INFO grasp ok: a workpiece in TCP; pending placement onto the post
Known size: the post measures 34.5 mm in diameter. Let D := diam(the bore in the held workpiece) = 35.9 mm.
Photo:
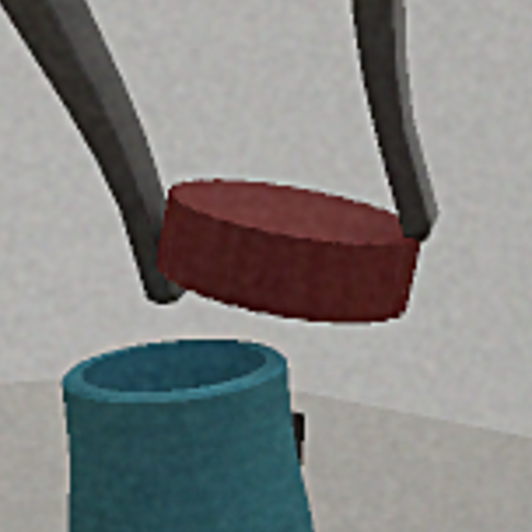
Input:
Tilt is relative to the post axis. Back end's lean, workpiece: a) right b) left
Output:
a

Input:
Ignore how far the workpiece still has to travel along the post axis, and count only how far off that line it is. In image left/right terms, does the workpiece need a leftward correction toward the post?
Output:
Yes

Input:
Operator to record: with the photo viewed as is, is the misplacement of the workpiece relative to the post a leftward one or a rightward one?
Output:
Rightward

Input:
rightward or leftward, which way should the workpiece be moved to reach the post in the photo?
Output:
leftward

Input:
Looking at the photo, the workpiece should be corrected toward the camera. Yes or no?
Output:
Yes

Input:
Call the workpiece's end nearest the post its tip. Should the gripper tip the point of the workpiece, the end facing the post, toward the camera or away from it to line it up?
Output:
Toward the camera
